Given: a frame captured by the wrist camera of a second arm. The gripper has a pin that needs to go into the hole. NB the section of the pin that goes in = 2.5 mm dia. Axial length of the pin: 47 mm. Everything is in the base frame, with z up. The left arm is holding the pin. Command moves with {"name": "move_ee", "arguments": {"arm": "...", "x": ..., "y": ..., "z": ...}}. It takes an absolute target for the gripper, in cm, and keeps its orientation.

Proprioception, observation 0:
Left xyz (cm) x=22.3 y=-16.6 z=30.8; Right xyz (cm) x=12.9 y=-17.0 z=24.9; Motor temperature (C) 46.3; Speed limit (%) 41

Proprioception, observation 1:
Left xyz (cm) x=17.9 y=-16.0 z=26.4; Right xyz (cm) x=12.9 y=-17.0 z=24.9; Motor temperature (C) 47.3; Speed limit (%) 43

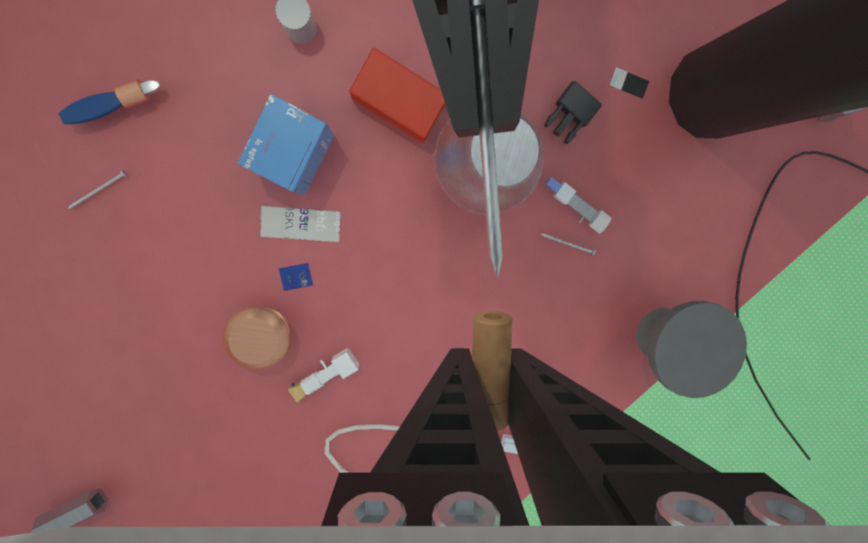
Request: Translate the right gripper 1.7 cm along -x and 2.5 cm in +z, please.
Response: {"name": "move_ee", "arguments": {"arm": "right", "x": 11.2, "y": -17.0, "z": 27.4}}
